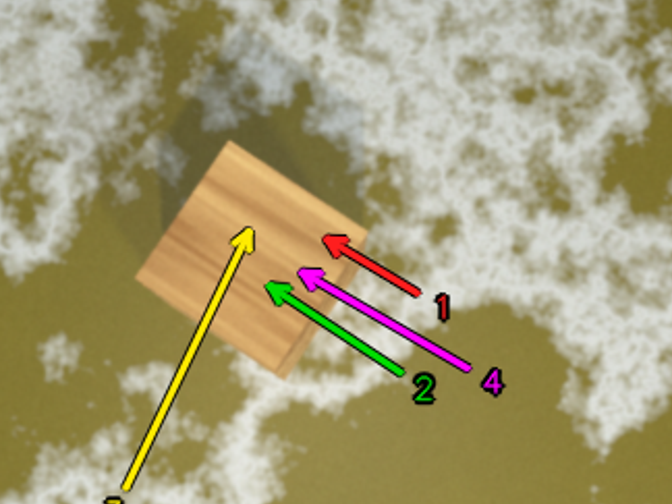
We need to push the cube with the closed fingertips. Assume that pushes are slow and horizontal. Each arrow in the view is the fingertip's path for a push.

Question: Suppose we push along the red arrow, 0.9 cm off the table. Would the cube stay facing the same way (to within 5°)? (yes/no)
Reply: no
